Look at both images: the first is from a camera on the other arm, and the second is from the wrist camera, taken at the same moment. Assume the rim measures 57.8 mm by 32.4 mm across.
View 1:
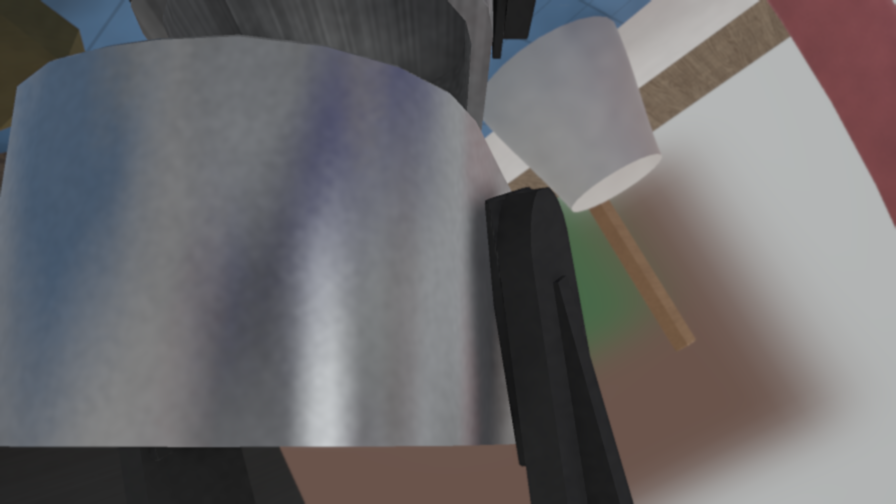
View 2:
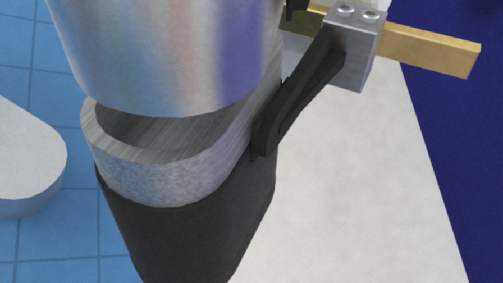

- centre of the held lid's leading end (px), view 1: x=327, y=193
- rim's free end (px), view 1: x=339, y=102
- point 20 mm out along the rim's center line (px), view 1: x=332, y=278
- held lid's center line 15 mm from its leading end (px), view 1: x=320, y=339
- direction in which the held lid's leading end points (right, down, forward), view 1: [0.00, -0.97, 0.24]
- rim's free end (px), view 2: x=191, y=69
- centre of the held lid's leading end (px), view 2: x=193, y=16
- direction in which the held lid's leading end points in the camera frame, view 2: [-0.01, 0.67, 0.74]
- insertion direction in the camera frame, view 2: [-0.01, 0.67, 0.74]
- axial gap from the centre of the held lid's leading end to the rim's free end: 12 mm
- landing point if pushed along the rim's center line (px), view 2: x=197, y=60
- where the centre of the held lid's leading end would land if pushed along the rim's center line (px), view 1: x=331, y=87
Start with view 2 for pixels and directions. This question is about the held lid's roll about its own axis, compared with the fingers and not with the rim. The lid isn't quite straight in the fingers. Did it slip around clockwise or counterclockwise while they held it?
It slipped around clockwise, 11 degrees.
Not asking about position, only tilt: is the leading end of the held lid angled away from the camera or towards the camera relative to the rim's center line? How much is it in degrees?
0 degrees
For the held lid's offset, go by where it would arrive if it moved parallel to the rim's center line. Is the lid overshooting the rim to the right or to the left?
right
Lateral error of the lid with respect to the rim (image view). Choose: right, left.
Right
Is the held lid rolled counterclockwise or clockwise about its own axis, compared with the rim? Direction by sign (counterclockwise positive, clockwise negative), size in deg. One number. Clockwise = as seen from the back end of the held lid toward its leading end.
+14
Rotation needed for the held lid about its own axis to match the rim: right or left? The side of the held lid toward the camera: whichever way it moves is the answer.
left
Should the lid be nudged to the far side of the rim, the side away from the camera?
No
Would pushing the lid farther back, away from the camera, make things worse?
Yes
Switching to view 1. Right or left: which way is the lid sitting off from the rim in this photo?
left
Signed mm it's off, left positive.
1 mm
